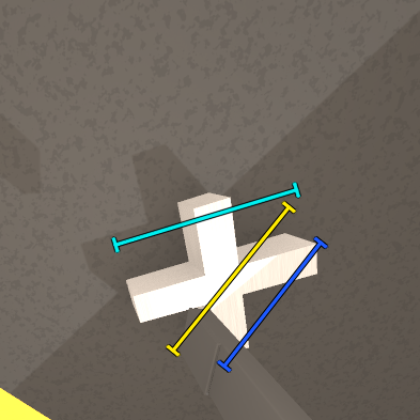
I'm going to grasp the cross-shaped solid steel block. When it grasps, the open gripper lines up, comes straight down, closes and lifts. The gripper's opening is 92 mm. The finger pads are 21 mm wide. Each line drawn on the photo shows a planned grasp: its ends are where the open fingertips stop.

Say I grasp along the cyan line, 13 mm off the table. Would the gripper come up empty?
No.
